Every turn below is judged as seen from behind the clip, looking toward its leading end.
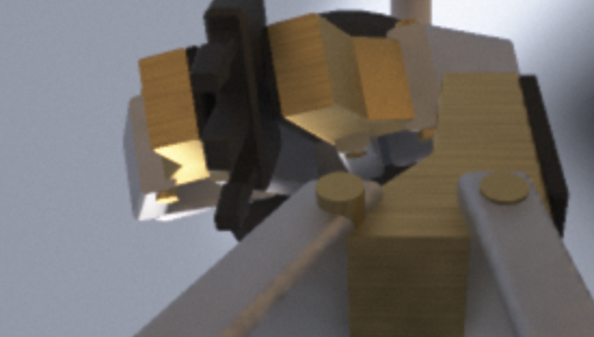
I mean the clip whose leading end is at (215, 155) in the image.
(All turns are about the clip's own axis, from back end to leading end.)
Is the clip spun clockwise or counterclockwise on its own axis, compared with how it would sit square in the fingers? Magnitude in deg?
counterclockwise, 14 degrees
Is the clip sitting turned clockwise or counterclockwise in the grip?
counterclockwise
